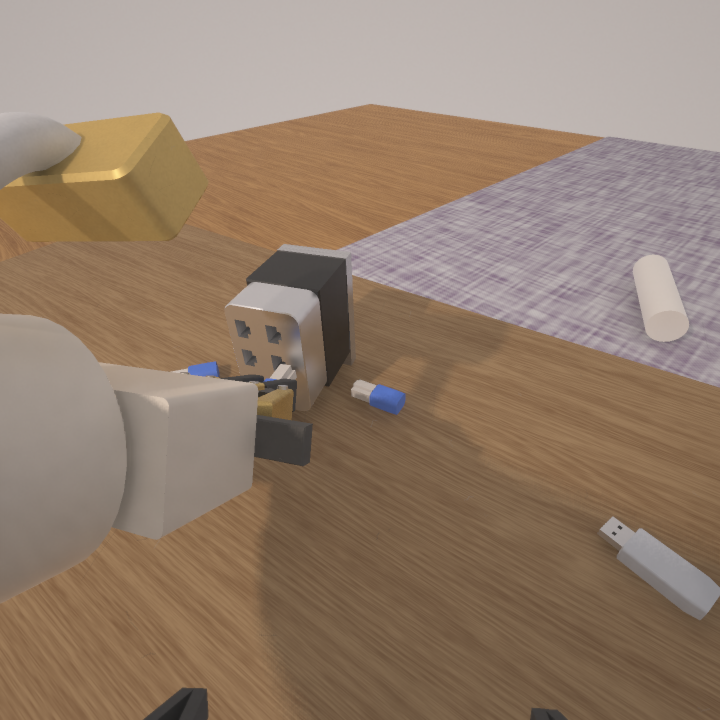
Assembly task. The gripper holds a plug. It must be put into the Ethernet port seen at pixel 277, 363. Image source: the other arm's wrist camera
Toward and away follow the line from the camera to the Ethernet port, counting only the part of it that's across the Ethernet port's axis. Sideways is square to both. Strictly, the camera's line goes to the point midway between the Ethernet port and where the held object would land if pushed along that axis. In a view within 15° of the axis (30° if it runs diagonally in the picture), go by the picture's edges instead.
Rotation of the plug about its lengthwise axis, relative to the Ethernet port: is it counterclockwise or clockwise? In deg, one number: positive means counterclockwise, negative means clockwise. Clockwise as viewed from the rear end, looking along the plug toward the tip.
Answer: 5
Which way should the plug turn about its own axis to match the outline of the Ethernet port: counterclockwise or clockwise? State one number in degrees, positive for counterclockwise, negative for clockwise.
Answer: -5
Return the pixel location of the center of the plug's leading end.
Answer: (287, 372)
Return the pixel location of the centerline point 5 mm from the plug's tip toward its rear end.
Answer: (283, 377)
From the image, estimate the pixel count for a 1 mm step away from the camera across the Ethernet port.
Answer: 1.1
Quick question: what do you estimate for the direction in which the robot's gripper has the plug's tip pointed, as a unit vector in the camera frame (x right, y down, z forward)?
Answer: [0.32, -0.58, 0.75]
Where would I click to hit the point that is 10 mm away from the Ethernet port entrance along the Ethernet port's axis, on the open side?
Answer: (269, 374)
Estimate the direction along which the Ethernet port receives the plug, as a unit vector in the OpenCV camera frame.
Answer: [0.33, -0.59, 0.74]
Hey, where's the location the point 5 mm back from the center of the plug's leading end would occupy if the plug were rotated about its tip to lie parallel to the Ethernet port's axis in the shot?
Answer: (283, 377)
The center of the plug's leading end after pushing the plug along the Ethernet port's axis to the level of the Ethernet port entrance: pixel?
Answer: (290, 368)
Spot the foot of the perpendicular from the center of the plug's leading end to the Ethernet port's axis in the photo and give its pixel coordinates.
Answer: (274, 368)
